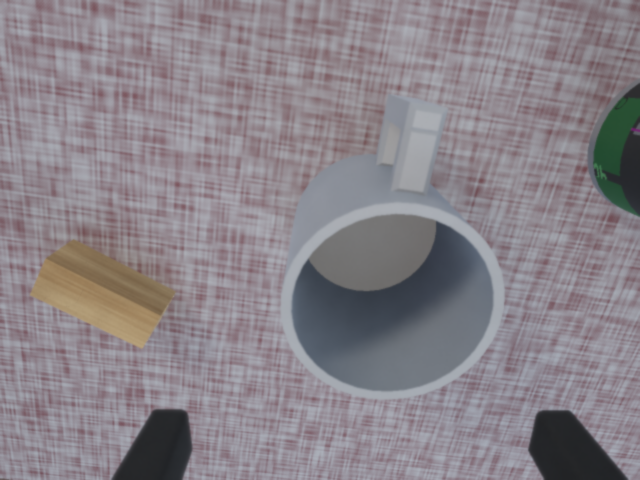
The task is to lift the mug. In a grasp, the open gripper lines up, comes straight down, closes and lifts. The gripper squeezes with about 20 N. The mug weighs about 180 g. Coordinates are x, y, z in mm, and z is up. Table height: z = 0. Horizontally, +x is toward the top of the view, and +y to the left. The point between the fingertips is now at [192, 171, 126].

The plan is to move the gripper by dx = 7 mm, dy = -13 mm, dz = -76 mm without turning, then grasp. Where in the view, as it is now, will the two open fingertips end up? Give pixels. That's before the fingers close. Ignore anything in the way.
[275, 270] and [482, 270]

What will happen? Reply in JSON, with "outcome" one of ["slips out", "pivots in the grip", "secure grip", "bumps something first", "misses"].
{"outcome": "secure grip"}
